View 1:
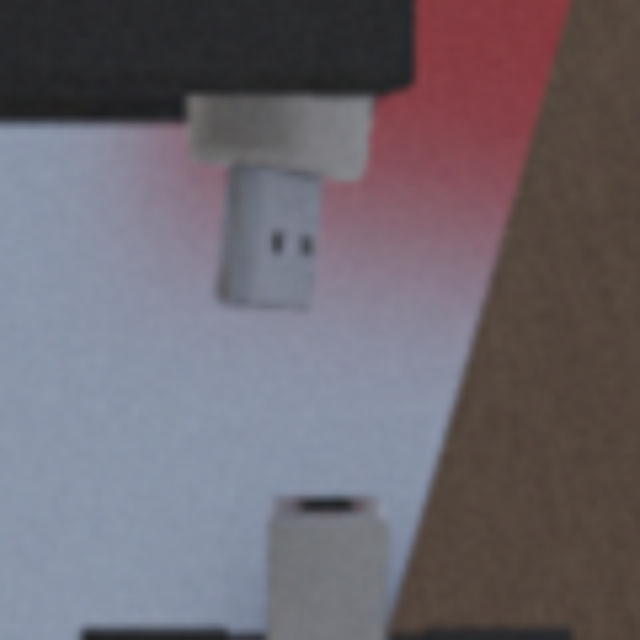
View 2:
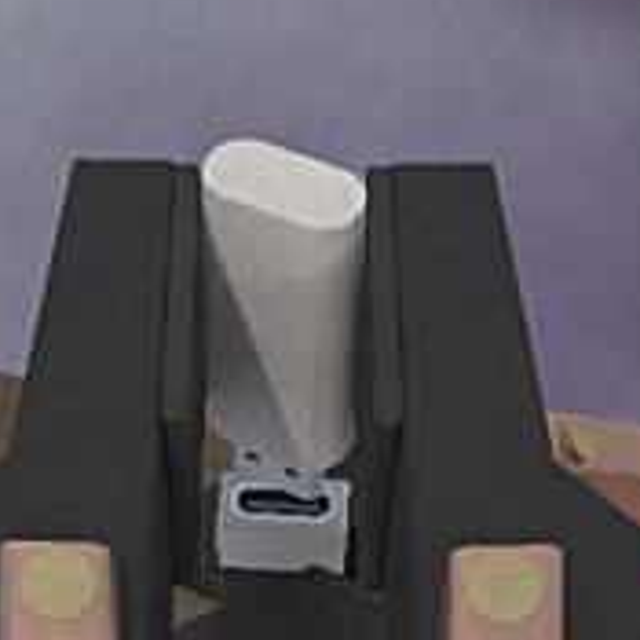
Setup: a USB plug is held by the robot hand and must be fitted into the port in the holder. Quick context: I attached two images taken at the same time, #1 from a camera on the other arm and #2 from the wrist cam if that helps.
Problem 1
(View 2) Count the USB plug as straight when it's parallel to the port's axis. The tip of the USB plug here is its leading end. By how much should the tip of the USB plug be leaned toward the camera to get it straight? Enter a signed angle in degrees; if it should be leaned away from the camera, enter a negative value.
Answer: -5°
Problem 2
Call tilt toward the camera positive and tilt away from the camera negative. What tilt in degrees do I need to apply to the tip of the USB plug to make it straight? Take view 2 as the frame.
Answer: -5°
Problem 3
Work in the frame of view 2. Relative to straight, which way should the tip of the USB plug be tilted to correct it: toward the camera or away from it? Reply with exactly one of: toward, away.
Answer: away
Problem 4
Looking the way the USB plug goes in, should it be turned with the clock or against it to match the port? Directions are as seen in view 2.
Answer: Against it
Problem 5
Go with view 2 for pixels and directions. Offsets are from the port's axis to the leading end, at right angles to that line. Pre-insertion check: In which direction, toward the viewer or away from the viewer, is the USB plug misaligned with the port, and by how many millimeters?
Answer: Toward the viewer, 3.1 mm
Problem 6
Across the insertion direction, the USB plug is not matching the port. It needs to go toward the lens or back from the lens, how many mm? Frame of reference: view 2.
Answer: Back from the lens, 3.1 mm.
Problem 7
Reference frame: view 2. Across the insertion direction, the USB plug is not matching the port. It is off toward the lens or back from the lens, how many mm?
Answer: Toward the lens, 3.1 mm.
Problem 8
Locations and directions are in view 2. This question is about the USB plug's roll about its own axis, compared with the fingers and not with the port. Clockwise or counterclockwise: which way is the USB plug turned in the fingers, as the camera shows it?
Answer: clockwise
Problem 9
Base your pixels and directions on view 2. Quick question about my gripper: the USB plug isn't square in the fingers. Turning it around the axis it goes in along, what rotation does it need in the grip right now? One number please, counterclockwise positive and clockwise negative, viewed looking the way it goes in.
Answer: 27°
